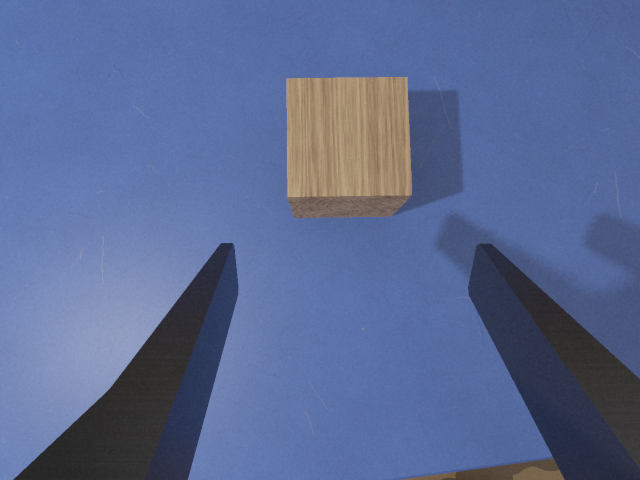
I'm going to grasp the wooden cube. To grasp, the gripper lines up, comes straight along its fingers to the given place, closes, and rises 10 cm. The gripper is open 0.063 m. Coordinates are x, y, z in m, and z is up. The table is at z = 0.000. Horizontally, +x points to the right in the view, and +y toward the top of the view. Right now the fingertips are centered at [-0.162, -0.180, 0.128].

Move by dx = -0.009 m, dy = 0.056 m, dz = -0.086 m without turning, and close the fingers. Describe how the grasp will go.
A finger hits the wooden cube on the way in.

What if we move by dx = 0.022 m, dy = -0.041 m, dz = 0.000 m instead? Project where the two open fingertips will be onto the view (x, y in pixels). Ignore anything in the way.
[318, 425] and [563, 425]

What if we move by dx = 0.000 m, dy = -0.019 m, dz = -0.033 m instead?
[253, 329] and [439, 329]

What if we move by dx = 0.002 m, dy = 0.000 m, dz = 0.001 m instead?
[244, 266] and [481, 267]
